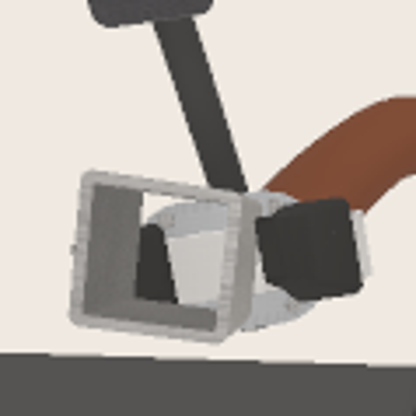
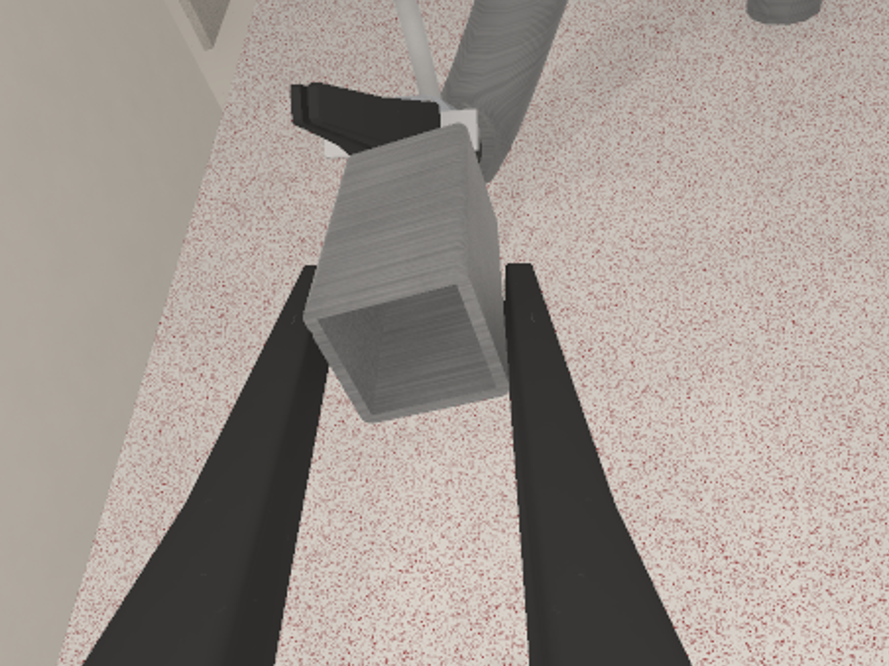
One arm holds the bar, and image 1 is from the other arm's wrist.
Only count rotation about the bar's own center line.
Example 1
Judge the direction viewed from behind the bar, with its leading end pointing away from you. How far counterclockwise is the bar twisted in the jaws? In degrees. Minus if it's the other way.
17

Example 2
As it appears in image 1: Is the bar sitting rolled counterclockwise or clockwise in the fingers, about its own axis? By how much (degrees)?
17 degrees clockwise

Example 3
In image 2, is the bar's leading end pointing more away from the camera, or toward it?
away

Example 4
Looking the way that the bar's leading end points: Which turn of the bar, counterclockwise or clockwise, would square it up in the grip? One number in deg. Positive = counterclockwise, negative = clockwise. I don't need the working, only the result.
-17
